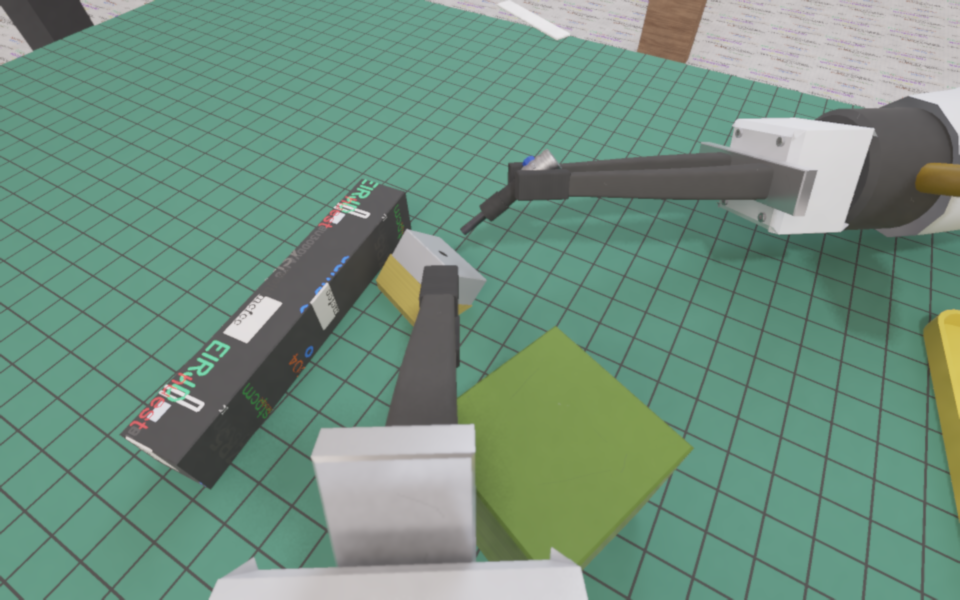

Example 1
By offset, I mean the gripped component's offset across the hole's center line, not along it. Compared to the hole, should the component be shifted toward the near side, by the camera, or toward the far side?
Toward the near side, 4 mm.

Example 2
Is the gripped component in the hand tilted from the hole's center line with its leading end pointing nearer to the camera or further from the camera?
further

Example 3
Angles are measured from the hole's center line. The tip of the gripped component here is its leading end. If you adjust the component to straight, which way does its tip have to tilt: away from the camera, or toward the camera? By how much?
Toward the camera, 5 degrees

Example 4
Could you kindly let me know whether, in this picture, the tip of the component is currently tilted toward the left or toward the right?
The tip is tilted toward the left.

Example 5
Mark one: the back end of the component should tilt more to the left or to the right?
left
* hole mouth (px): [443, 253]
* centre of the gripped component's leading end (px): [462, 231]
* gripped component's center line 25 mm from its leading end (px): [499, 202]
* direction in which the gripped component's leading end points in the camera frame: [-0.76, 0.55, 0.34]
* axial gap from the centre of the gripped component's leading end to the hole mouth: 15 mm
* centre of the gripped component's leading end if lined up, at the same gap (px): [456, 230]
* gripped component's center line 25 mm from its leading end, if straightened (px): [487, 190]
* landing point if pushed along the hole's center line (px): [449, 254]
